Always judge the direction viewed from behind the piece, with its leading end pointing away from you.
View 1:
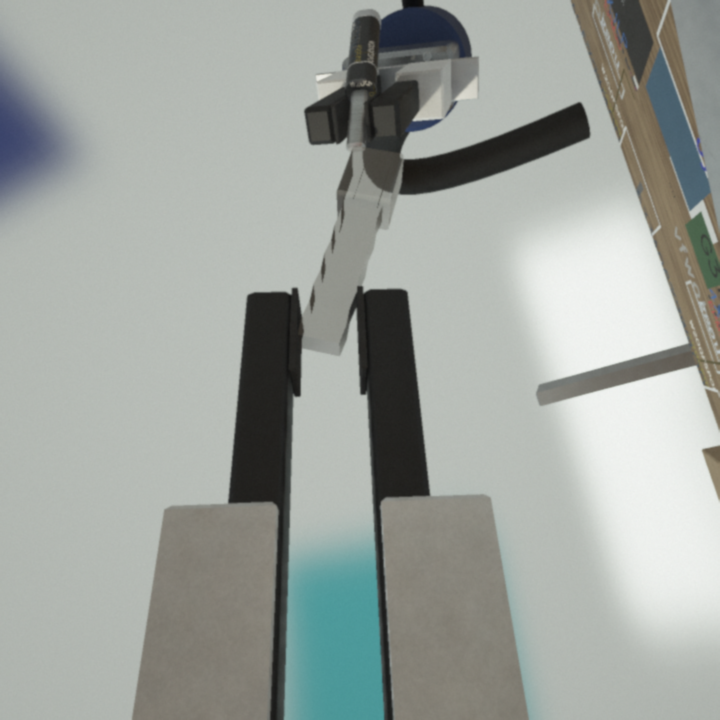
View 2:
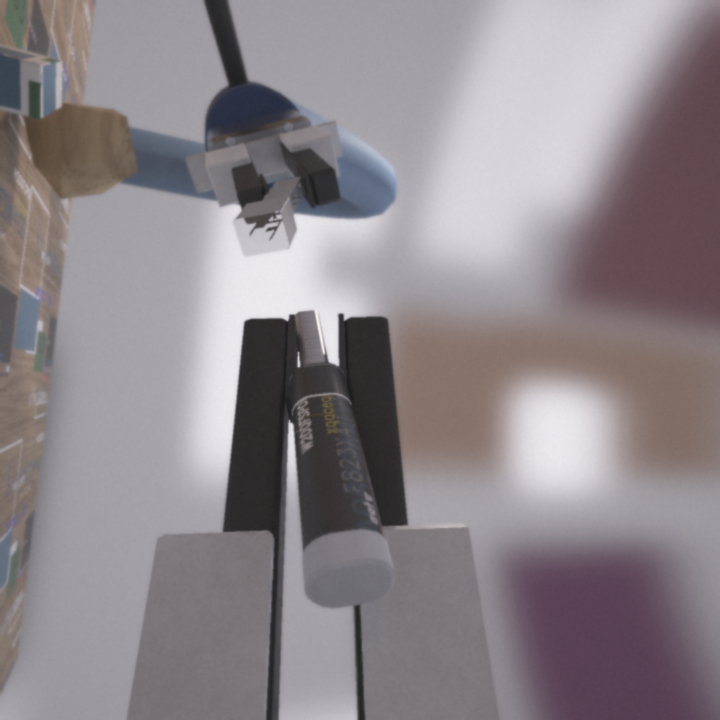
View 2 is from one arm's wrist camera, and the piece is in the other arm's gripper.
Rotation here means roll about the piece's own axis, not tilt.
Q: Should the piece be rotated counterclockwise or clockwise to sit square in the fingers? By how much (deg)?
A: 0°
